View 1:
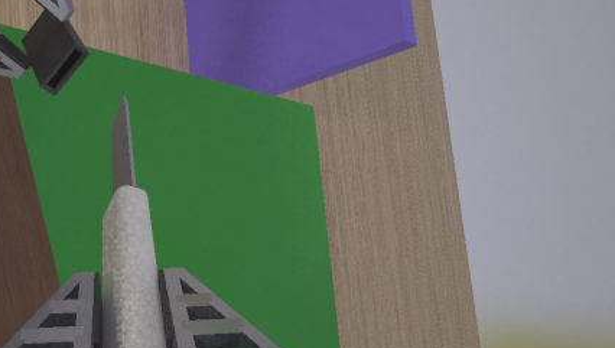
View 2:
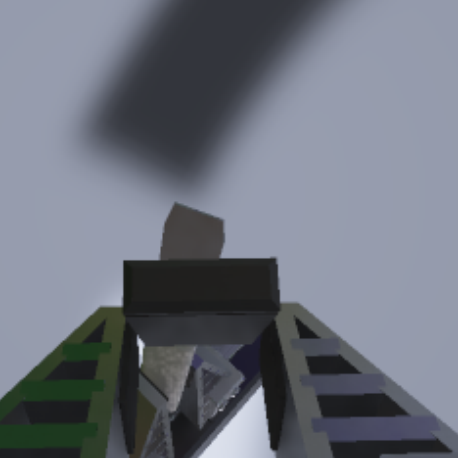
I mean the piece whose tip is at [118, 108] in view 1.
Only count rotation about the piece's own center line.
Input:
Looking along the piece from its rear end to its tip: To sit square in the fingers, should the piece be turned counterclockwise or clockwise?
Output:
counterclockwise
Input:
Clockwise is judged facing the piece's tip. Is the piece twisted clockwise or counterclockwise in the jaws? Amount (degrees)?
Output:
counterclockwise, 23 deg
